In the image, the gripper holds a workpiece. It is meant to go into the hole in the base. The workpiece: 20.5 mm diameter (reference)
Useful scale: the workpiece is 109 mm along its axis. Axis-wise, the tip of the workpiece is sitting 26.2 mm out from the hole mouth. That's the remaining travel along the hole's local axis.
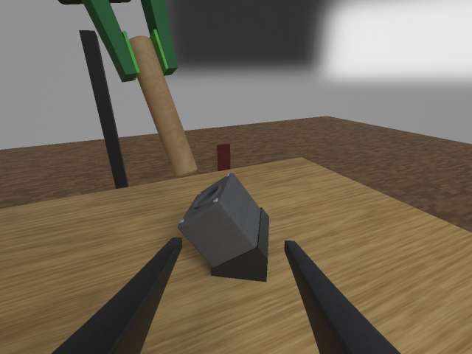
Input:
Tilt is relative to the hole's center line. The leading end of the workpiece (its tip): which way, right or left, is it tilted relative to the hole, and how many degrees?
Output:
Left, 19°
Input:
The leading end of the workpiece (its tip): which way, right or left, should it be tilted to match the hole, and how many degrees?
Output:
Right, 19°
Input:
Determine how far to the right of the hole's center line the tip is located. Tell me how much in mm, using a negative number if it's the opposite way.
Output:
-1.2
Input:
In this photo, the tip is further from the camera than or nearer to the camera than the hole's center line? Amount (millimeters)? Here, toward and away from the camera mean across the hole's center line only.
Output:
Hard to tell from this view: somewhere between 14.0 mm nearer and 3.0 mm further. A closer look or another angle would help.
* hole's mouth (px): [206, 195]
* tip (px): [186, 174]
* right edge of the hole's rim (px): [216, 187]
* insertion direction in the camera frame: [0.59, 0.77, 0.25]
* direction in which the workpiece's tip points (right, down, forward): [0.32, 0.94, 0.15]
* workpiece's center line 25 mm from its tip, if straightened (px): [167, 150]
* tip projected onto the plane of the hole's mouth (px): [205, 197]
